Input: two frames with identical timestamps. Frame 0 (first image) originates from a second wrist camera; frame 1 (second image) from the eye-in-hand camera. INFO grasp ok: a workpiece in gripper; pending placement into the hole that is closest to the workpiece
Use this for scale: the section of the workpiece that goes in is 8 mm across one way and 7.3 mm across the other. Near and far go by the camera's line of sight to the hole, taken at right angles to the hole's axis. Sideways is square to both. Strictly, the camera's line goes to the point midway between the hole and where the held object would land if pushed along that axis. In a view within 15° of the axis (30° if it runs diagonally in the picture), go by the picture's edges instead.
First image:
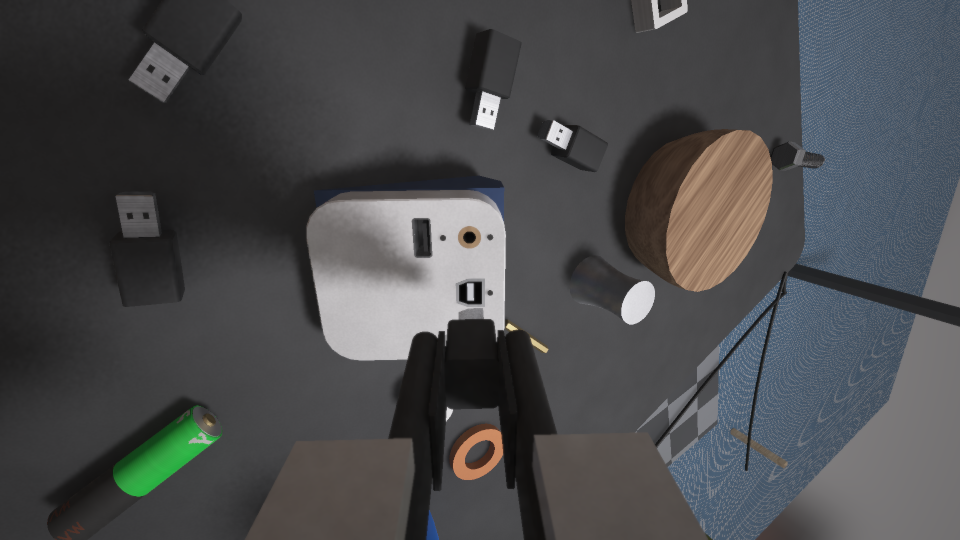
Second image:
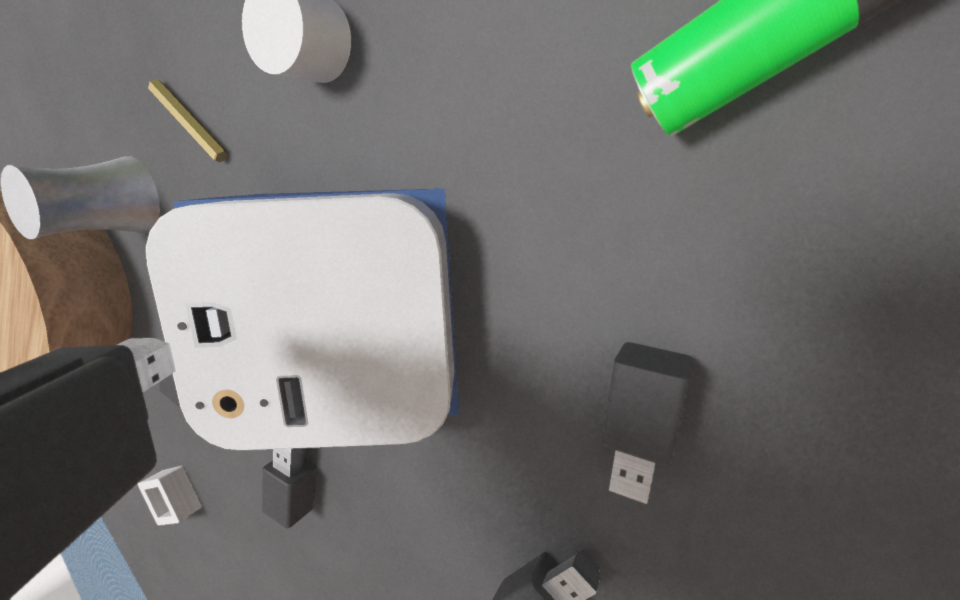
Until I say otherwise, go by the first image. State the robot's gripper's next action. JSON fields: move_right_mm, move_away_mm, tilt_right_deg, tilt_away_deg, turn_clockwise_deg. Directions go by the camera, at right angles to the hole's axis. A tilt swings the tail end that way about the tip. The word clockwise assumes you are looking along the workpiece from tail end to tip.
{"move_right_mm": 0.0, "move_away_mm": 0.0, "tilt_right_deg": 0, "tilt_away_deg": 0, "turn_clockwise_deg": 0}
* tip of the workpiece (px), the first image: [471, 319]
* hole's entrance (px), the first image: [470, 293]
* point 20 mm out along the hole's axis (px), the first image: [471, 320]
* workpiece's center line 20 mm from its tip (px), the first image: [471, 357]
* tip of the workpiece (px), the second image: [154, 357]
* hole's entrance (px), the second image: [212, 324]
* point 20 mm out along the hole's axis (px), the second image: [153, 358]
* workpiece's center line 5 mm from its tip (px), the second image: [135, 368]
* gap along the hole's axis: 20 mm
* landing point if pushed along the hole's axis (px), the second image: [212, 324]
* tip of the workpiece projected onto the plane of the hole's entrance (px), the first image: [470, 293]
